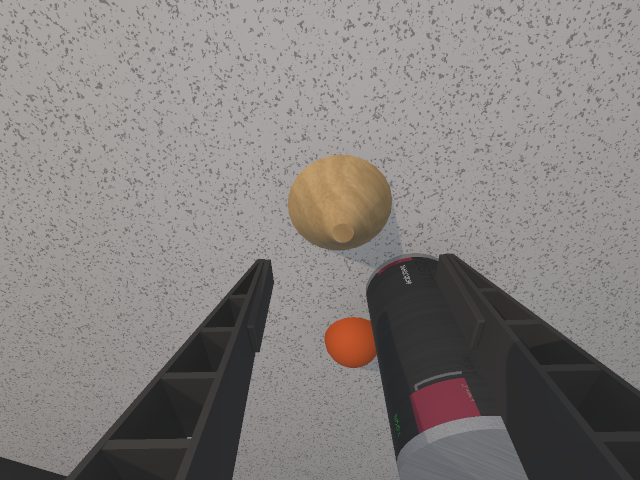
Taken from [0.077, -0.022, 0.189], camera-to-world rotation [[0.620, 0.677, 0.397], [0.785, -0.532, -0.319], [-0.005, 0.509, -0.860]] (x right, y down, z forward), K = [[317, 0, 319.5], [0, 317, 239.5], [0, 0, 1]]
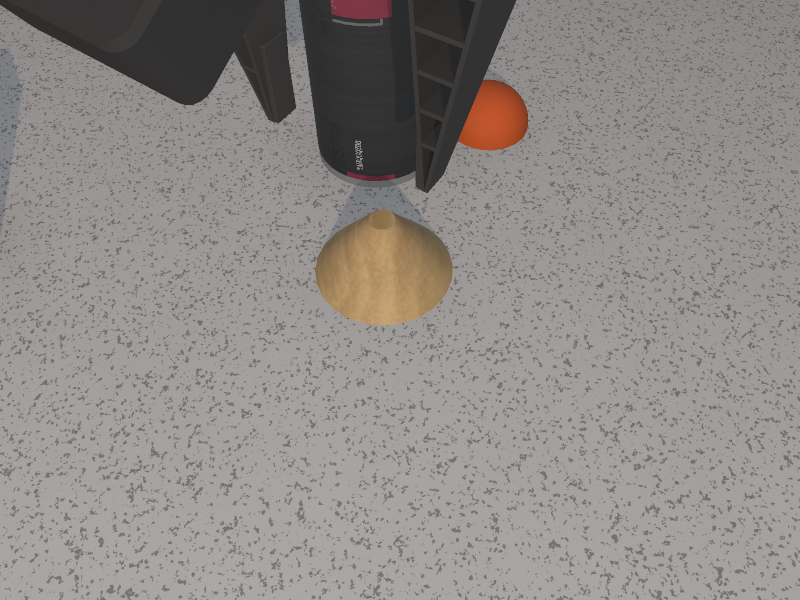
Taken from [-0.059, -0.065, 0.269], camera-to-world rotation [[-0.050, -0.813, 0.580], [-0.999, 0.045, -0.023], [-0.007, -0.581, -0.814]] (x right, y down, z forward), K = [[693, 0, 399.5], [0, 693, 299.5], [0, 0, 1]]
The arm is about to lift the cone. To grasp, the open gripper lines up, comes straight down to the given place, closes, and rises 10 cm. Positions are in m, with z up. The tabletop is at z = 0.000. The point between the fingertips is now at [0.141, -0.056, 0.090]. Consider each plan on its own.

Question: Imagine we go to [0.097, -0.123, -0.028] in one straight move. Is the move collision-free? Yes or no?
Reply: No

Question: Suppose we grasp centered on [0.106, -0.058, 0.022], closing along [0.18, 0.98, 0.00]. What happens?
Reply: The fingers miss it, and close on air.

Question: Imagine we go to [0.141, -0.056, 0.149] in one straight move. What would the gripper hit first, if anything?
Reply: Nothing
